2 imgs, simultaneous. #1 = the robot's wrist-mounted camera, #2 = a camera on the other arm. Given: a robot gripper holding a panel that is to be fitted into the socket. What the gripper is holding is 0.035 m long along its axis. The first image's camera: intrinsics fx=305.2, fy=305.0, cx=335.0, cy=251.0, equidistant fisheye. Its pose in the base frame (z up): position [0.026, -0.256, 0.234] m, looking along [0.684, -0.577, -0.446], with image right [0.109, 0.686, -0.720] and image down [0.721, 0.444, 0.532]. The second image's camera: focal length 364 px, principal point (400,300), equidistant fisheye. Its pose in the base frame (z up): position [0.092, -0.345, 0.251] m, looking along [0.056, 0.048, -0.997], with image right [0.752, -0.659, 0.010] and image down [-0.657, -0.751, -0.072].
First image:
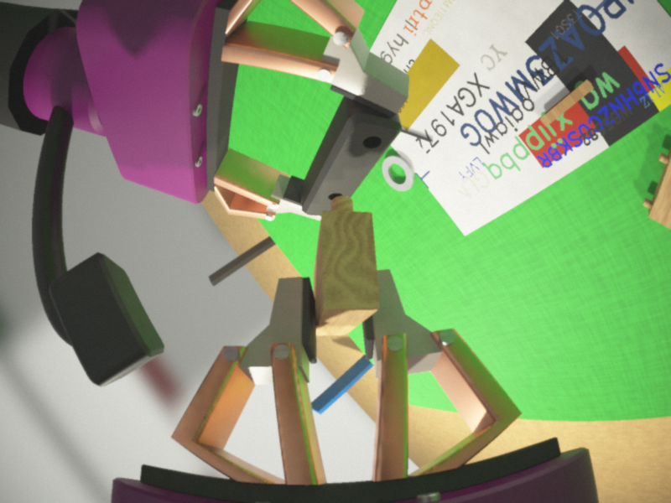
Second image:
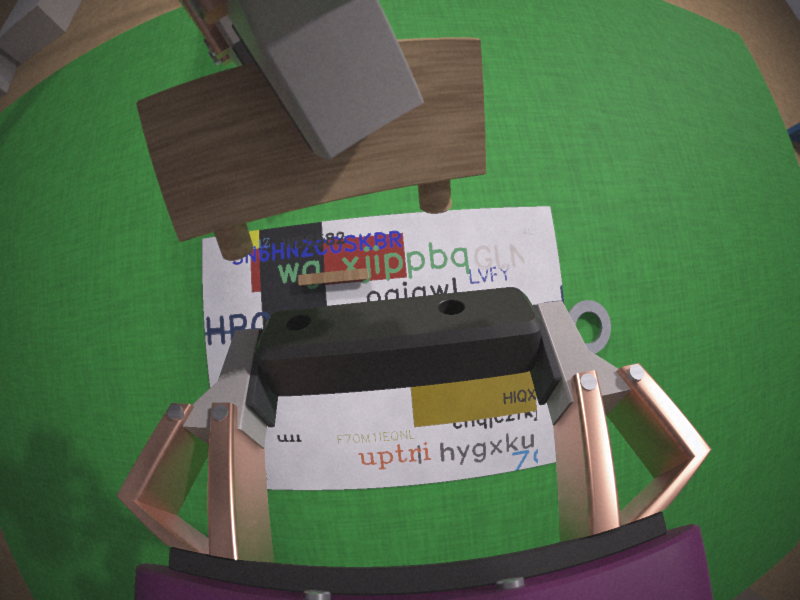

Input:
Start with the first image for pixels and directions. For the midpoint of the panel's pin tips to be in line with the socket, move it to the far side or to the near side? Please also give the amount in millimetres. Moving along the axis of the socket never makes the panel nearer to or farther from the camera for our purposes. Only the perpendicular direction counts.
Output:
far side, 7.3 mm

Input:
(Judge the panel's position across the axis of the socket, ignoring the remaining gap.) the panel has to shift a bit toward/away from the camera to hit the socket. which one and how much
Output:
away, 7.3 mm

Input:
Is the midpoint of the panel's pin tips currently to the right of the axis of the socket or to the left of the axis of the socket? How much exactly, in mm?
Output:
left, 8.9 mm

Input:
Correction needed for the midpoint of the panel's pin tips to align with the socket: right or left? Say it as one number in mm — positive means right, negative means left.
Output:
8.9

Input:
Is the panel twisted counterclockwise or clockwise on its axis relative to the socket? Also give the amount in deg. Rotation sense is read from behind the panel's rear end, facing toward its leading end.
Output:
counterclockwise, 13°

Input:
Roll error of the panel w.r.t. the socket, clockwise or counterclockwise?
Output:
counterclockwise

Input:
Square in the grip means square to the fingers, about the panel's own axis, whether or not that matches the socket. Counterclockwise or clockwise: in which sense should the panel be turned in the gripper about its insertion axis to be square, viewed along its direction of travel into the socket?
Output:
Counterclockwise

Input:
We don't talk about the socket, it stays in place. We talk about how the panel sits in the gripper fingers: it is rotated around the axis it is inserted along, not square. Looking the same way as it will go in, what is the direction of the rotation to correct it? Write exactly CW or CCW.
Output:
CCW

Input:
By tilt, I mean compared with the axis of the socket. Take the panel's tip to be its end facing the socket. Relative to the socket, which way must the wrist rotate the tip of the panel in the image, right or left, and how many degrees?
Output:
Left, 2 degrees

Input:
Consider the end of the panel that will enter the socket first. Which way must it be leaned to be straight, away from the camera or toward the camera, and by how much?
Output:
Toward the camera, 2°

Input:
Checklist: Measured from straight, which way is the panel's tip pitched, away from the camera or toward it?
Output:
The tip is pitched 2° away from the camera.
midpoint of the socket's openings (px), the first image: (351,173)
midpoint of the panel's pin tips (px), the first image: (334,230)
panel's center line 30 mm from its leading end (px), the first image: (337,312)
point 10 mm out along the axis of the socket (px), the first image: (354,192)
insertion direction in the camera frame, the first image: [-0.07, -0.94, 0.34]
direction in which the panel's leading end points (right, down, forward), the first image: [-0.03, -0.93, 0.37]
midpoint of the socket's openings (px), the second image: (373,314)
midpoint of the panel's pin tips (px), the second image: (338,229)
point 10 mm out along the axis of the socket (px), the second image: (368,282)
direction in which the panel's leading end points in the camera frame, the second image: [0.10, 0.81, 0.58]
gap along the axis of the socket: 29.1 mm
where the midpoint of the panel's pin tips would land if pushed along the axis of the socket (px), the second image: (359,342)
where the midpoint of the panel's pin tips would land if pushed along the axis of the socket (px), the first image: (329,165)

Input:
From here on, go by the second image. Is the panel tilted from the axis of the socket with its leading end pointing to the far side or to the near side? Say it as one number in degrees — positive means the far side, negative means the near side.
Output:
3

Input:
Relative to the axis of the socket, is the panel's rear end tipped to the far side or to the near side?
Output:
near side
